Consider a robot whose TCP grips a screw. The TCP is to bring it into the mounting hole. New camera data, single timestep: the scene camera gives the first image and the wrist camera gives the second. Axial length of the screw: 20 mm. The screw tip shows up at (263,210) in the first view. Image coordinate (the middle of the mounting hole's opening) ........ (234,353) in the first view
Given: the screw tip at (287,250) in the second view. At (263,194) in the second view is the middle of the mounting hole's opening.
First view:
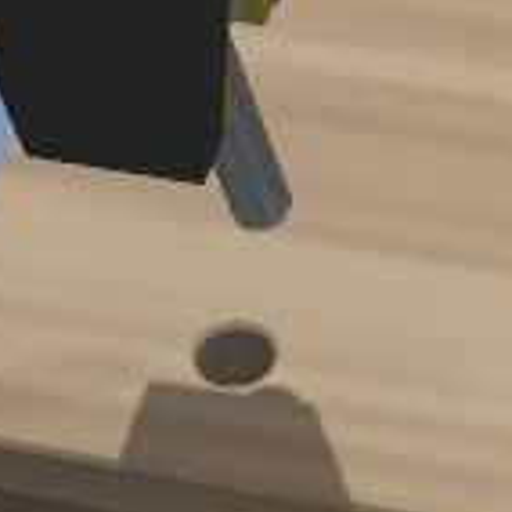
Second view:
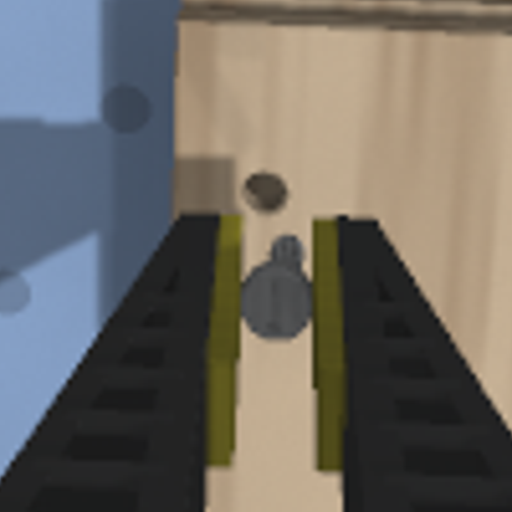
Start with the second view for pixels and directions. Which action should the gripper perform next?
Tilt the screw's tail end 4° right and 11° away from the camera, pivoting on its tip. Move the screw 3.0 mm left and 2.1 mm towards the camera. Then push it straight in.
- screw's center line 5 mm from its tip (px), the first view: (241,152)
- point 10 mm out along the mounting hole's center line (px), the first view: (219,241)
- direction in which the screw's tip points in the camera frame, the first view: [0.21, 0.54, 0.81]
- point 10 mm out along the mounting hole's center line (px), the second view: (262,231)
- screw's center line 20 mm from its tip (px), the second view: (276,305)
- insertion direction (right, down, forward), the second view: [0.08, -0.24, 0.97]
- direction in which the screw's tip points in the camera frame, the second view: [0.15, -0.05, 0.99]
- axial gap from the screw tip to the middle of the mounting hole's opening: 10.3 mm
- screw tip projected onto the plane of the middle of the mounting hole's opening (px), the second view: (287,210)
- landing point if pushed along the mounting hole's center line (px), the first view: (276,326)
